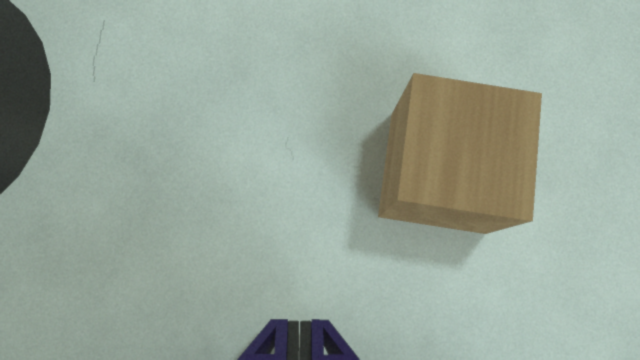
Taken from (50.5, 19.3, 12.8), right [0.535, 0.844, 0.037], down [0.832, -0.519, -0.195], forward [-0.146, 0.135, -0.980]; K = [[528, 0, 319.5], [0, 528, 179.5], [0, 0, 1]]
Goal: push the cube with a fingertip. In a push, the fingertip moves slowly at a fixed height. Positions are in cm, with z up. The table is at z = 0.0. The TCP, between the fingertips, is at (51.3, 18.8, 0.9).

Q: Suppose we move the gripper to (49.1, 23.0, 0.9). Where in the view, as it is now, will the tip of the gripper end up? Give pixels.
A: (405, 145)

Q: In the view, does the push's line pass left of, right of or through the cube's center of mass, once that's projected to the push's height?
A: Left of it

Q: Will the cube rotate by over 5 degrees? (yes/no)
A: yes

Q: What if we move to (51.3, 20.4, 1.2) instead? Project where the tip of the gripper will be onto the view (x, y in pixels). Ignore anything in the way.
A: (362, 286)

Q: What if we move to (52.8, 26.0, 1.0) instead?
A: (599, 208)
